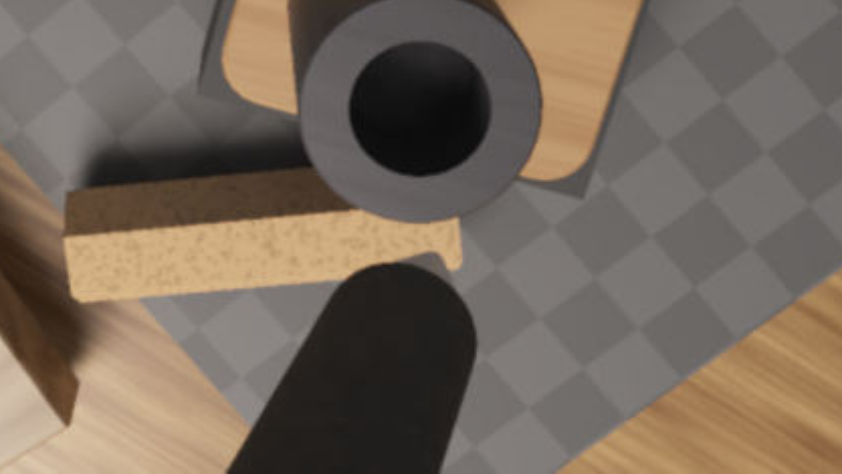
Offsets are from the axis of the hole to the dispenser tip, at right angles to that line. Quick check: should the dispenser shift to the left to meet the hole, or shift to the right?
It should shift to the right.

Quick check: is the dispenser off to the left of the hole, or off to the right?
It's off to the left.

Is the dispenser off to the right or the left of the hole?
It's off to the left.

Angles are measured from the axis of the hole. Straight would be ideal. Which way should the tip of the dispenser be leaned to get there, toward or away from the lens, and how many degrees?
Toward the lens, 7.3°

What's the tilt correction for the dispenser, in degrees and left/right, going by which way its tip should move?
12.6° left
